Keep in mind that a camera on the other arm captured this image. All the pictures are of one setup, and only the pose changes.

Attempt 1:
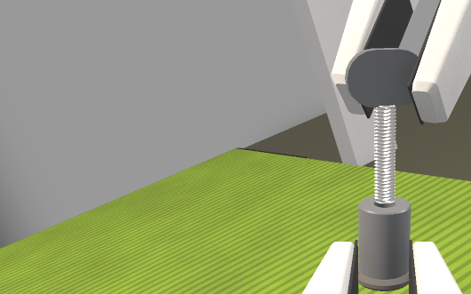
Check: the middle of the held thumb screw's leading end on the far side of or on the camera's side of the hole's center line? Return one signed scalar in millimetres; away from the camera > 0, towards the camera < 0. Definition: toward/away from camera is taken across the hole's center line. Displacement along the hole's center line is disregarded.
0.0
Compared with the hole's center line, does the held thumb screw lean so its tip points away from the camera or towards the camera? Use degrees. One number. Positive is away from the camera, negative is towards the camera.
0
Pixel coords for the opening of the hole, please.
(384, 203)
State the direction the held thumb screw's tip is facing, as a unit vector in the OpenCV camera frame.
[-0.01, 0.93, 0.37]
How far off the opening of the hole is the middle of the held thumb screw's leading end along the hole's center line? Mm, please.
0.9 mm

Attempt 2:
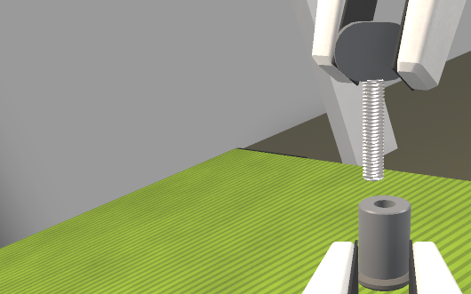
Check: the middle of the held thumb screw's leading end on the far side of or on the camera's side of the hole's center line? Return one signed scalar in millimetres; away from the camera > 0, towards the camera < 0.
0.1
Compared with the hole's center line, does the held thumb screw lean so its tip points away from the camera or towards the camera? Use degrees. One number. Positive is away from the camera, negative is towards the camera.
0
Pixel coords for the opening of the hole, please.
(384, 203)
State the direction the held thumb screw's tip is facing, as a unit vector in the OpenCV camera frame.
[-0.01, 0.93, 0.37]
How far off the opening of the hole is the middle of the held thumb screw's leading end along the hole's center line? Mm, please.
7.7 mm

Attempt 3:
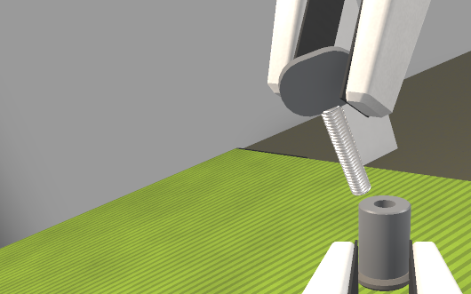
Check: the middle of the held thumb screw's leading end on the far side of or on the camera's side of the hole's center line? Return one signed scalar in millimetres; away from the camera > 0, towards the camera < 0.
1.0
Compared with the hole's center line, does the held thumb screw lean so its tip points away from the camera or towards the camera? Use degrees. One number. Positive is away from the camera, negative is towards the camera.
16
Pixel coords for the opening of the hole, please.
(384, 203)
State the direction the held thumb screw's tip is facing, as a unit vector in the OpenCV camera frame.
[0.27, 0.76, 0.59]
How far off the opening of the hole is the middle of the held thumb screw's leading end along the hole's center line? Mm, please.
3.9 mm

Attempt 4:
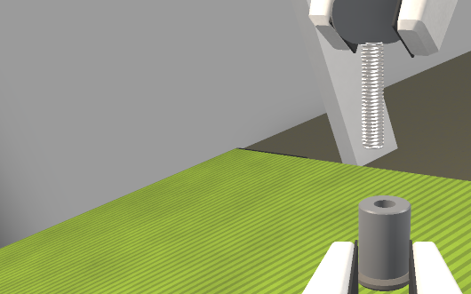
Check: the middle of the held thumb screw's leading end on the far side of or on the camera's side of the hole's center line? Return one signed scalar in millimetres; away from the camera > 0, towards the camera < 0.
-1.9
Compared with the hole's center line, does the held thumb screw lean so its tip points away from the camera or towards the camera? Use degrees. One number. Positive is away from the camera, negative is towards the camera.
0
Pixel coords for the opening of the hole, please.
(384, 203)
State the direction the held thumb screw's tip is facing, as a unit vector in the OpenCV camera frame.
[0.00, 0.93, 0.36]
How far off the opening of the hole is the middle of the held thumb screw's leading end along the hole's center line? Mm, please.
17.4 mm

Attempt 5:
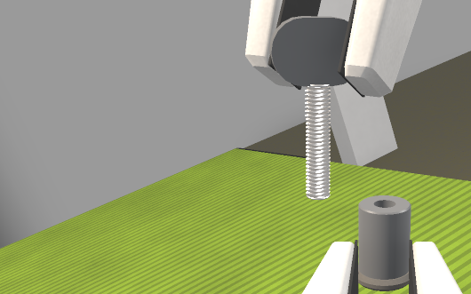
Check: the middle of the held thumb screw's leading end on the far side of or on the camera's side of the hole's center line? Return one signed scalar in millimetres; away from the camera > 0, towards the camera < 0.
-22.1
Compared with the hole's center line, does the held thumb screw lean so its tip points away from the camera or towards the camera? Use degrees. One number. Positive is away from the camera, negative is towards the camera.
1
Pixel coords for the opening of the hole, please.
(384, 203)
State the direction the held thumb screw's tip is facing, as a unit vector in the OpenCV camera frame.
[-0.04, 0.93, 0.38]
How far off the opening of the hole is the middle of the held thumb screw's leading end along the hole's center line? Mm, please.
10.4 mm

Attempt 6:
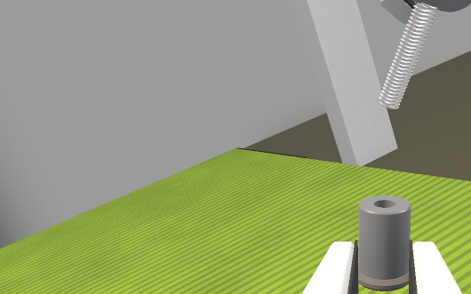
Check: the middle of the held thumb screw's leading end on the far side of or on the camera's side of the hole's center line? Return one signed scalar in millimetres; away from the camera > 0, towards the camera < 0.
-3.3
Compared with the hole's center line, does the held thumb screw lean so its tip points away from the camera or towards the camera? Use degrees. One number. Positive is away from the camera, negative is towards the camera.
10
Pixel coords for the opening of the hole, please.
(384, 203)
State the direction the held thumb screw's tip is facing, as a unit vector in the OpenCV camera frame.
[-0.35, 0.80, 0.49]
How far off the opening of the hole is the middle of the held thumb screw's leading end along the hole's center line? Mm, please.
29.3 mm

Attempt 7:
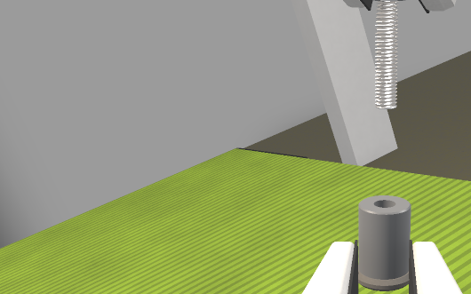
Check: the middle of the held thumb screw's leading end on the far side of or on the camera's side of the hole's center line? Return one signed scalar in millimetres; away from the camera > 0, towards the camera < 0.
0.0
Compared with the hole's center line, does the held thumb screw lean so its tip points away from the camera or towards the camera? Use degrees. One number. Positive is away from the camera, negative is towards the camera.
0
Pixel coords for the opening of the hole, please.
(384, 203)
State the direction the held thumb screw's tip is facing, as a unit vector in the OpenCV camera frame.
[-0.01, 0.93, 0.37]
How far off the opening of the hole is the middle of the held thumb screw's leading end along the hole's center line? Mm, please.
27.8 mm
